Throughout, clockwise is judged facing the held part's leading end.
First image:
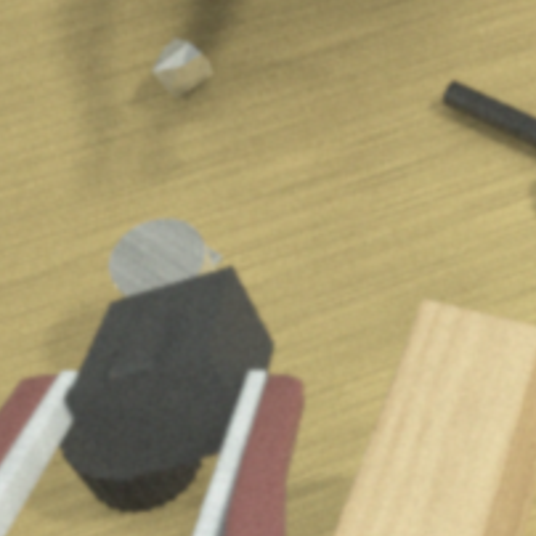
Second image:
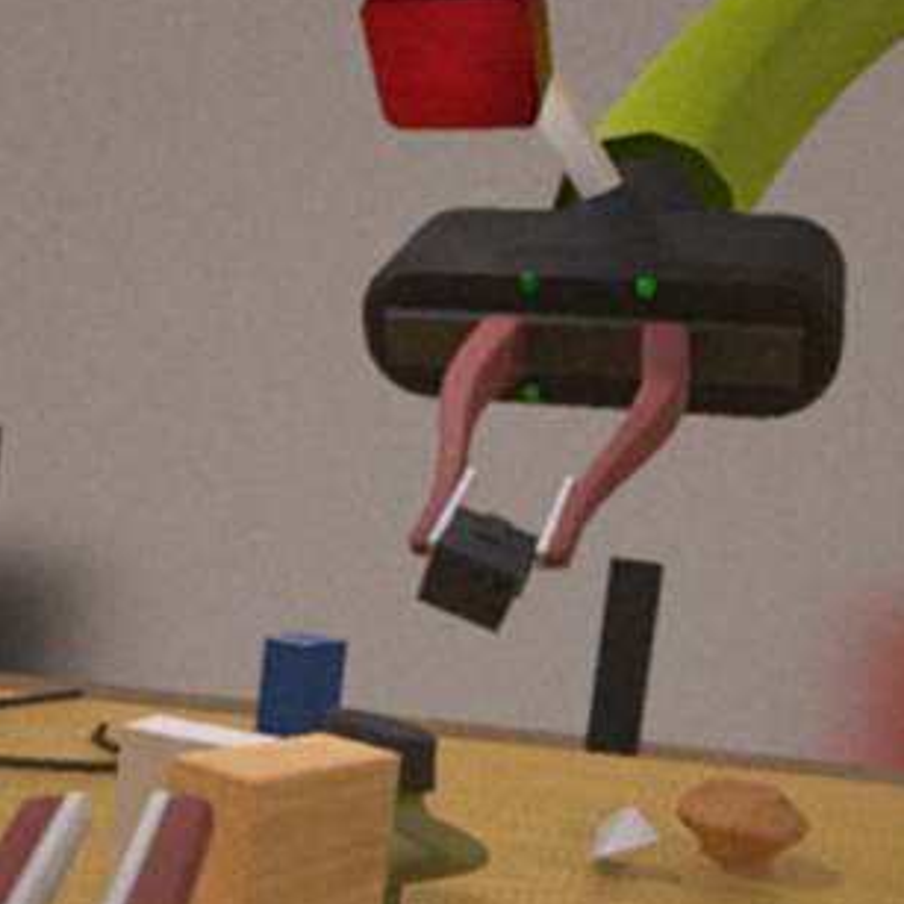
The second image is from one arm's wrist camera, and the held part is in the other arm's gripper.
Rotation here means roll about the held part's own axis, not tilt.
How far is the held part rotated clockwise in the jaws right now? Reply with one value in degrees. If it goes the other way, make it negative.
19
